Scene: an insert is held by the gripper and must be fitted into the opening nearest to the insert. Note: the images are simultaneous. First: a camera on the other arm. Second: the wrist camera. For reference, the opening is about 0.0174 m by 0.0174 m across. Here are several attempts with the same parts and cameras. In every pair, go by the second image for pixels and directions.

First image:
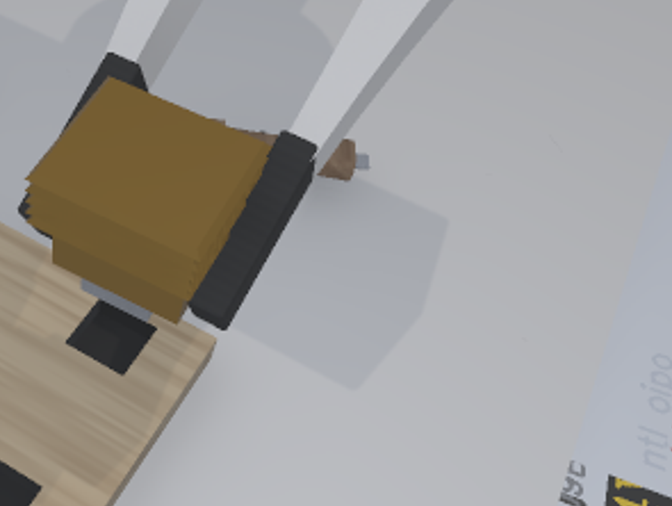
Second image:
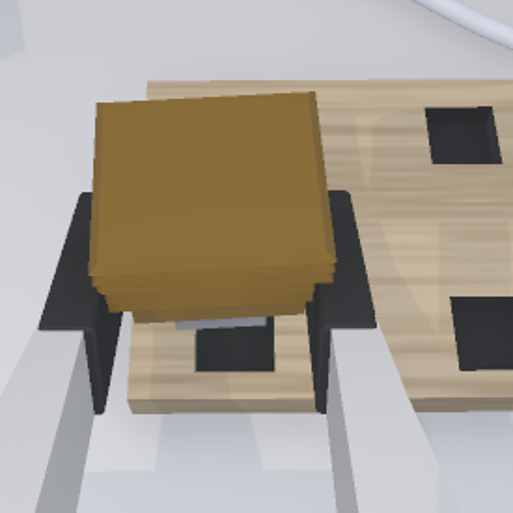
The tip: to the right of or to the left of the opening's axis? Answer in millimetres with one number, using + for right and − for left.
-2.7
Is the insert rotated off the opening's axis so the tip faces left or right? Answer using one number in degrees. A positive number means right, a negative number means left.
1
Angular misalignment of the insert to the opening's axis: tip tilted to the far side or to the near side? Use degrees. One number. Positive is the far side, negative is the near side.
-2
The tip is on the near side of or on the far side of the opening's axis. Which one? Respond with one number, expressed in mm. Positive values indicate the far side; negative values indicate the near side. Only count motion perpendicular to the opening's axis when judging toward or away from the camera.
-0.2
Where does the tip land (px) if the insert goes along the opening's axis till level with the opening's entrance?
[222, 336]
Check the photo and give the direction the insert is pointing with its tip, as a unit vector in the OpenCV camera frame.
[0.01, 0.52, 0.85]

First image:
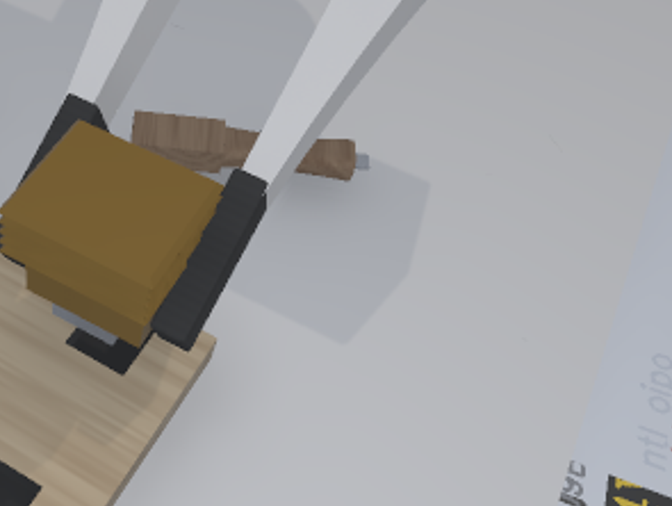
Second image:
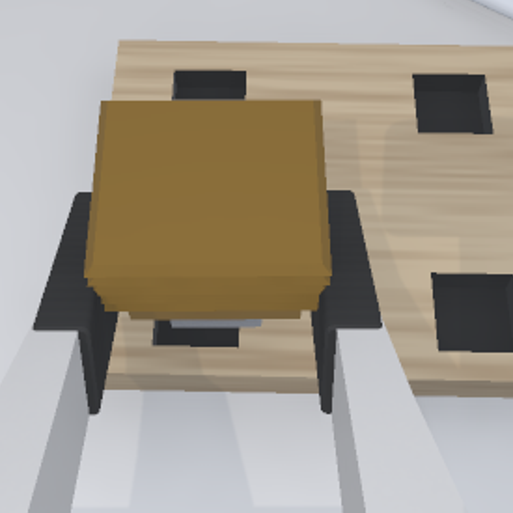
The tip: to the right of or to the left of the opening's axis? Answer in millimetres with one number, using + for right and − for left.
4.3
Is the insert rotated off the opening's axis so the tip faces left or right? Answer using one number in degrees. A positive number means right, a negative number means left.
0
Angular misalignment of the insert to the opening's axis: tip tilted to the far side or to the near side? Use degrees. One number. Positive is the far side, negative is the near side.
0
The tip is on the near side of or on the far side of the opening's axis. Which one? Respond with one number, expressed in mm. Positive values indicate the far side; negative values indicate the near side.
-0.6
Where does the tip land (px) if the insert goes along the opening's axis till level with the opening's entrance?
[218, 306]
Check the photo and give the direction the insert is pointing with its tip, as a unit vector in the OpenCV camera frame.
[0.00, 0.50, 0.87]

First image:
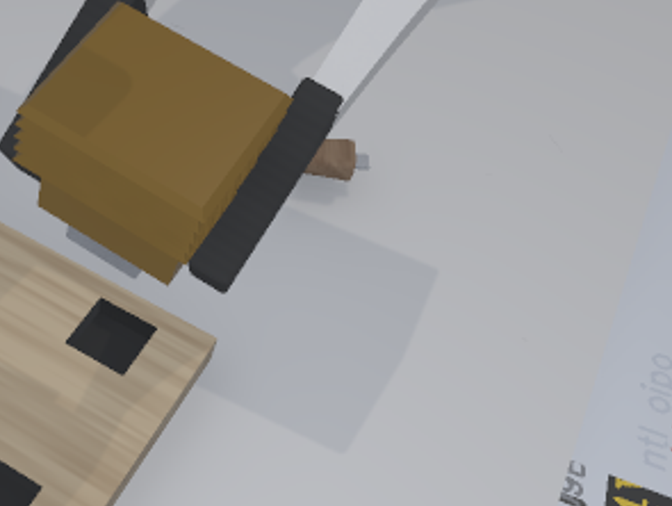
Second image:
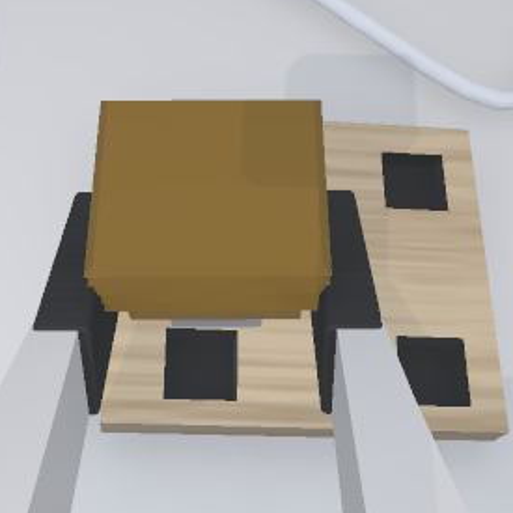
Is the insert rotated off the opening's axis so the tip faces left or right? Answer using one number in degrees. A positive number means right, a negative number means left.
7
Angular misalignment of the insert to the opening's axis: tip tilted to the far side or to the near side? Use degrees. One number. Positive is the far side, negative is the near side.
-2
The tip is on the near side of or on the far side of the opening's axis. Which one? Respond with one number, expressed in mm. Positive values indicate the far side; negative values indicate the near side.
2.7
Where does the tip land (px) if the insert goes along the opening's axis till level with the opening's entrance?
[201, 352]
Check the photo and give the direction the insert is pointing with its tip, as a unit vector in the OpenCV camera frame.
[0.00, 0.50, 0.87]
